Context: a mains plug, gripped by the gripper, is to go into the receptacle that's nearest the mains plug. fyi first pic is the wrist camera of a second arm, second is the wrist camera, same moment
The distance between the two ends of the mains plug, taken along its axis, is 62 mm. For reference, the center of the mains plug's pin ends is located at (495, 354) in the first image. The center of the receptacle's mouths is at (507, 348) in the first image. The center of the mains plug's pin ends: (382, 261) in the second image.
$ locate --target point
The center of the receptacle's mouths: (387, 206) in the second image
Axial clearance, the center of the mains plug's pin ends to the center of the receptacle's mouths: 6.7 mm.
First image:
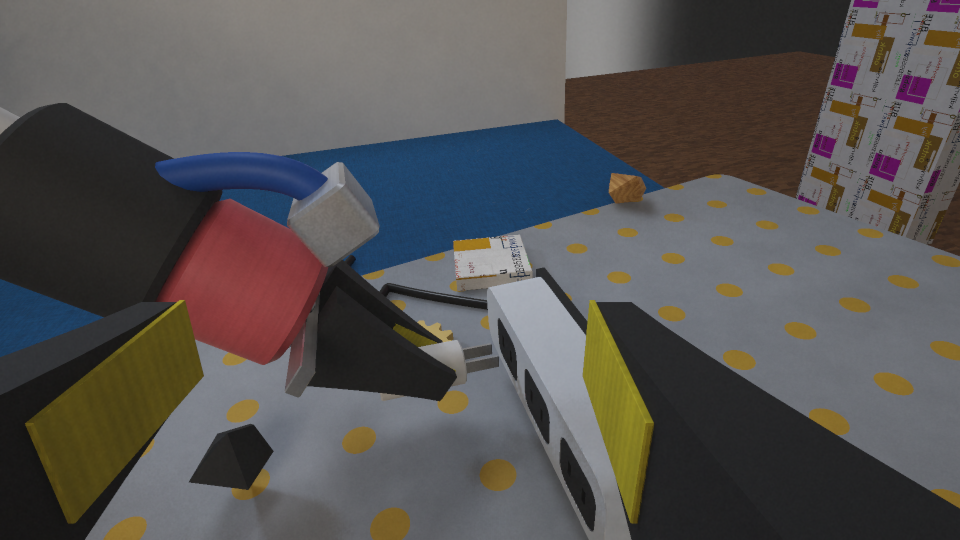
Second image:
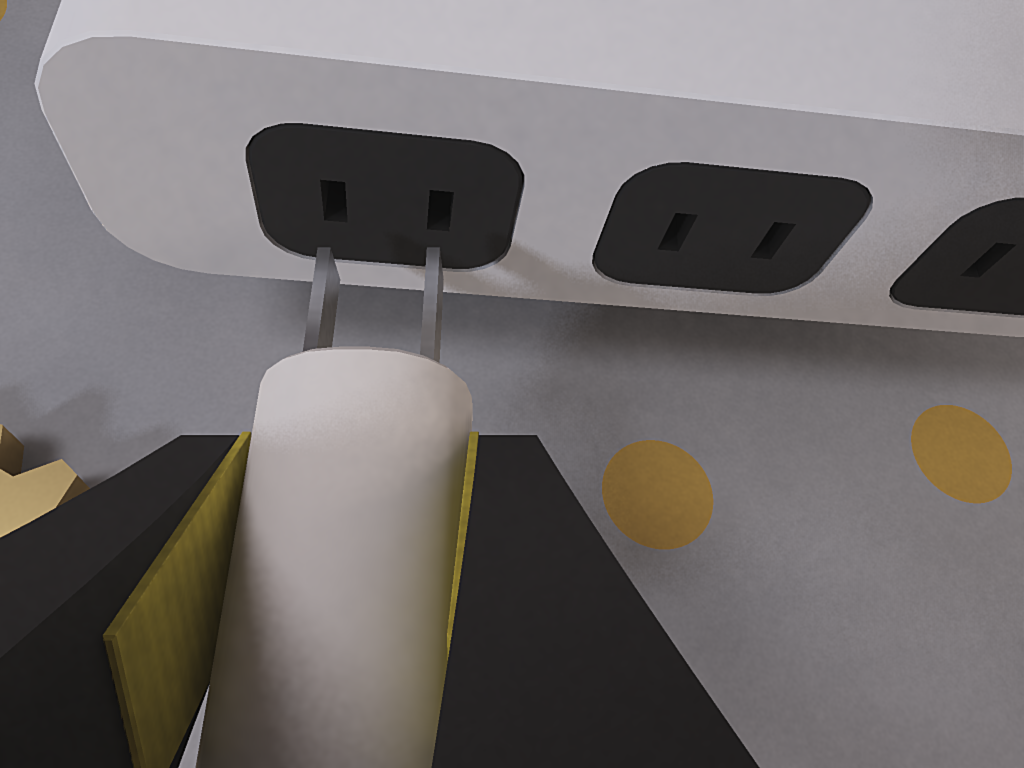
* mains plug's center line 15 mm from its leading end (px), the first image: (467, 360)
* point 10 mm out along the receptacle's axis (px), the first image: (489, 353)
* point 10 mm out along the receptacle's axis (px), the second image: (381, 275)
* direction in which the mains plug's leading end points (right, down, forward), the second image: [0.00, -0.87, 0.49]
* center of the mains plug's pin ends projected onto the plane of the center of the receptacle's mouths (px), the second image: (386, 216)
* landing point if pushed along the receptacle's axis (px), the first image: (507, 351)
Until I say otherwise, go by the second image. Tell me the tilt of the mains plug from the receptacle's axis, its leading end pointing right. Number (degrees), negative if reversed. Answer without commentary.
0
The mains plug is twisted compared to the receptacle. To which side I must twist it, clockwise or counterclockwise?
Clockwise
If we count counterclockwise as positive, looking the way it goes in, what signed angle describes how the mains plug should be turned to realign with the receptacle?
-8°
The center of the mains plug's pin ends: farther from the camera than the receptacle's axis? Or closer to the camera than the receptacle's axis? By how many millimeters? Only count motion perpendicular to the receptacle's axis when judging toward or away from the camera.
2 mm farther
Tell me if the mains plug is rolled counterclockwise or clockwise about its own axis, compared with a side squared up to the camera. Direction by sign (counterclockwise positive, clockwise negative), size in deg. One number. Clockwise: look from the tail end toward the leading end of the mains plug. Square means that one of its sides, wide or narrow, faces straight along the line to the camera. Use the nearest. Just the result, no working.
11
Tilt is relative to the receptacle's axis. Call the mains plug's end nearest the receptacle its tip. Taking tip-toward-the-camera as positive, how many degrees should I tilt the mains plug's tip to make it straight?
2 degrees
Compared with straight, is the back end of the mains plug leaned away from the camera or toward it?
Toward the camera
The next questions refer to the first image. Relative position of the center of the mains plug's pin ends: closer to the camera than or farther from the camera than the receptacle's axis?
farther
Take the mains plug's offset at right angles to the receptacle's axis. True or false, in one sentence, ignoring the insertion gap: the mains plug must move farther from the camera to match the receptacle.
False, it must not move farther from the camera.
